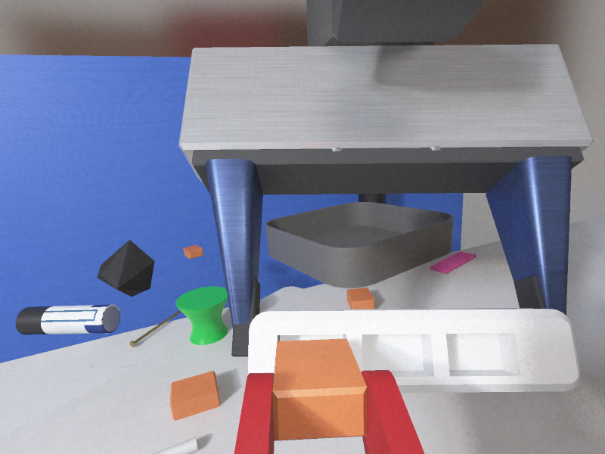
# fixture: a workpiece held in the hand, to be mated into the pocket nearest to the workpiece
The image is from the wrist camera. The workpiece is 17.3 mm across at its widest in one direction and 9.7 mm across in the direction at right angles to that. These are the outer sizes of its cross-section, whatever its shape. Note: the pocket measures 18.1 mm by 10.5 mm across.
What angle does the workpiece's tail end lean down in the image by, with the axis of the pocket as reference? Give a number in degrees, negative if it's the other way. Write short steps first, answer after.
Leading end at (312, 357)
20 mm back along its center line: (319, 405)
If it were straight, that would be at (314, 373)
The difference has a component of 33.4 px down in the image
At about 5.62 px/mm, that's 33.4 / 5.62 = 5.9 mm
Its tail end leans asin(5.9 / 20) = 17° that way, so its leading end points up in the image
=> 17
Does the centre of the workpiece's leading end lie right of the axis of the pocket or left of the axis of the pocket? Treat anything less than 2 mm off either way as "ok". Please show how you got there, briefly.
Leading end at (312, 357), pocket at (312, 355)
Gap along the axis ≈ 2.9 mm
Pushed straight in, it lands at (311, 355)
Its miss has a component of 0.5 px left
Scale that way ≈ 3.87 px/mm
Offset = 0.5 / 3.87 = 0.1 mm
=> ok
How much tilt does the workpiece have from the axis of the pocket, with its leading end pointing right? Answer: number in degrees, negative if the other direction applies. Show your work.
Leading end at (312, 357)
20 mm back along its center line: (319, 405)
If it were straight, that would be at (314, 373)
The difference has a component of 4.7 px right
At about 5.23 px/mm, that's 4.7 / 5.23 = 0.9 mm
Its tail end leans asin(0.9 / 20) = 3° that way, so its leading end points left
=> -3
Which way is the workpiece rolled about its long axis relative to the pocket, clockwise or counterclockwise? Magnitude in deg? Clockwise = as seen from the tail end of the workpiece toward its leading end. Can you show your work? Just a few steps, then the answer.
Across its leading end, its midline runs from (281, 358) to (343, 355)
Matched to the pocket, that would run from (281, 357) to (343, 356)
So it's rolled about 1° counterclockwise
=> 1° counterclockwise
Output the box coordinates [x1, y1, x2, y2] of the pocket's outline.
[277, 334, 348, 377]
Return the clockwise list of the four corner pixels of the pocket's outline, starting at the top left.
(277, 335), (346, 334), (348, 377), (277, 377)
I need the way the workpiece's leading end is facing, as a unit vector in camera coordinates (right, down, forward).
[-0.04, -0.09, 0.99]
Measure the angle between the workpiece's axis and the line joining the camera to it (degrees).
26
